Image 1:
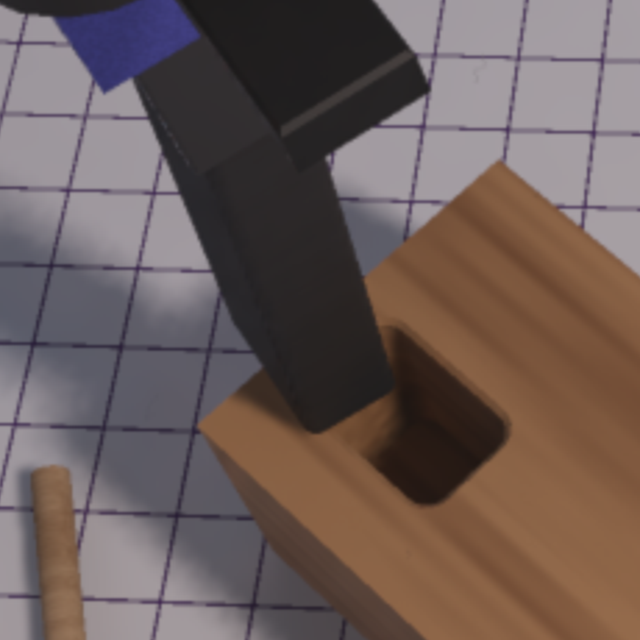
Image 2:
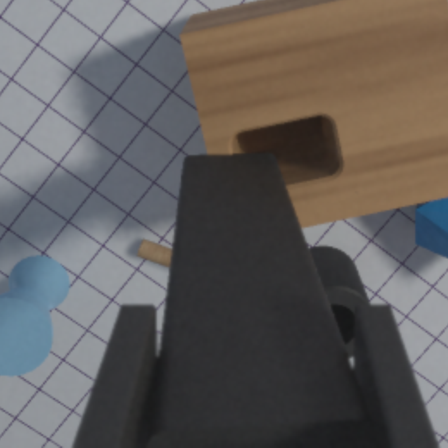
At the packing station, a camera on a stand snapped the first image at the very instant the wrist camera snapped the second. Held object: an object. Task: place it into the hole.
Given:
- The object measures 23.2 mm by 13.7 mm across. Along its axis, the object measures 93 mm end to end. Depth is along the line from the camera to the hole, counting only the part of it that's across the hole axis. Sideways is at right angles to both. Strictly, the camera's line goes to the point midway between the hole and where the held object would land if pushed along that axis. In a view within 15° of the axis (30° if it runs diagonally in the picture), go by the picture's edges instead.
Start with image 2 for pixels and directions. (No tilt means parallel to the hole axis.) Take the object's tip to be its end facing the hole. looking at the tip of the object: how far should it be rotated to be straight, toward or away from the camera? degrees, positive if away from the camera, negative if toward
-2°

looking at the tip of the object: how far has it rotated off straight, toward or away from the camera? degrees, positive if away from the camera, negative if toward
+2°

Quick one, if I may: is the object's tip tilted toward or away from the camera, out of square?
Away

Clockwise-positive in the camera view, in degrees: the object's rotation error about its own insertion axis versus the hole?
12°

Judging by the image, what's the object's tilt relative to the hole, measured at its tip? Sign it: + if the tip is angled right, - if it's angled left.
-3°

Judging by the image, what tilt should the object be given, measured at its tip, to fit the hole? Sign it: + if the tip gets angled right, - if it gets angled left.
3°

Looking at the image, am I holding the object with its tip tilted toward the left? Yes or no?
Yes

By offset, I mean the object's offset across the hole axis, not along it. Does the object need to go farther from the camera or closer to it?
Closer to the camera, by 4 mm.

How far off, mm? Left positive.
15 mm
